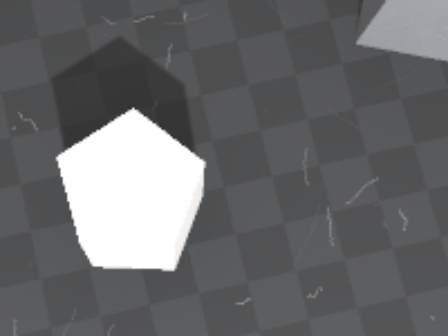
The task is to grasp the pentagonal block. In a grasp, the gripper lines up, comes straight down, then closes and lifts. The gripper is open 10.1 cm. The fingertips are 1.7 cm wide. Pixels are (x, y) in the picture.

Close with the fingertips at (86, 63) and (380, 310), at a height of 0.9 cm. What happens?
A finger catches its edge, and pushes it aside.
